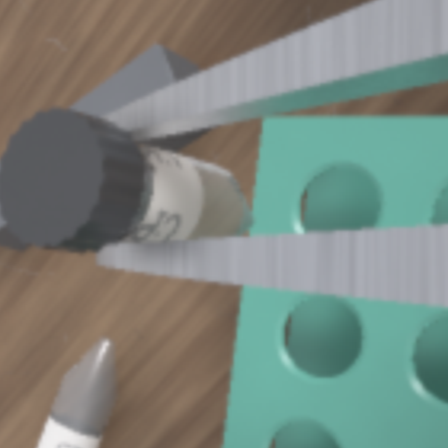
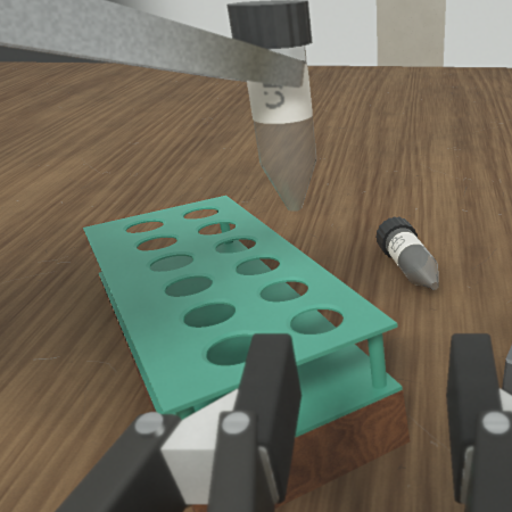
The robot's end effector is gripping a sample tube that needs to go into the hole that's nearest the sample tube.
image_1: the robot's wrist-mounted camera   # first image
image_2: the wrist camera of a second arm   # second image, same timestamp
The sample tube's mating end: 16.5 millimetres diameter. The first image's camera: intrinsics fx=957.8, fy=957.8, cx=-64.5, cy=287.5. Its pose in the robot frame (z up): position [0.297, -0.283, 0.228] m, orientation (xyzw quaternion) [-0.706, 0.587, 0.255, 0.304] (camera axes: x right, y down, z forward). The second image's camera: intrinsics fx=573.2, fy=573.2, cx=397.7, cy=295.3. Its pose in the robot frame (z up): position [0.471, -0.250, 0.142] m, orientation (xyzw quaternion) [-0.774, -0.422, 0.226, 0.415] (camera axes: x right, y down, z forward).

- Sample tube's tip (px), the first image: (243, 220)
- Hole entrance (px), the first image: (336, 208)
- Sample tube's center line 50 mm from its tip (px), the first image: (72, 183)
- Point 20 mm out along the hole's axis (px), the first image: (290, 201)
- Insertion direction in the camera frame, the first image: [0.73, 0.01, 0.68]
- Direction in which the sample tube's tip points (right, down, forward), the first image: [0.73, 0.06, 0.68]
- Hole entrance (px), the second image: (316, 318)
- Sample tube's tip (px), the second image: (294, 208)
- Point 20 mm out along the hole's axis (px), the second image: (308, 262)
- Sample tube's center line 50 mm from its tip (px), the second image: (271, 27)
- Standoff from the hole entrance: 36.3 mm
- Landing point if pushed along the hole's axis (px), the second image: (310, 312)
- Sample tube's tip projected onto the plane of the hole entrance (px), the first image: (332, 231)
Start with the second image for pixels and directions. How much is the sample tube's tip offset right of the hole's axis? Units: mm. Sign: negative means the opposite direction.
-1.5
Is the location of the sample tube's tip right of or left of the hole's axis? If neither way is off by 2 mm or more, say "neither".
neither
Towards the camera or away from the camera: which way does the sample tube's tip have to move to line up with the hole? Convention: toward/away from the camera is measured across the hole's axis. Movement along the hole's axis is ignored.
Towards
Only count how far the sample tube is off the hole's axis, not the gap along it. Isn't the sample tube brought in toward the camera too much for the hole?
No
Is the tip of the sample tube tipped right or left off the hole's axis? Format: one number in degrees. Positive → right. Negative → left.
-1
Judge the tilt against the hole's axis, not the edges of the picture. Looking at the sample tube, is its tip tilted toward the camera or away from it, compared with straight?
away
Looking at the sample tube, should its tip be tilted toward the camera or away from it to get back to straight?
toward
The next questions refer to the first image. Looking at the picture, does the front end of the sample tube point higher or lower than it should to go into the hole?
lower
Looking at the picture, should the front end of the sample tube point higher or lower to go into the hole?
higher
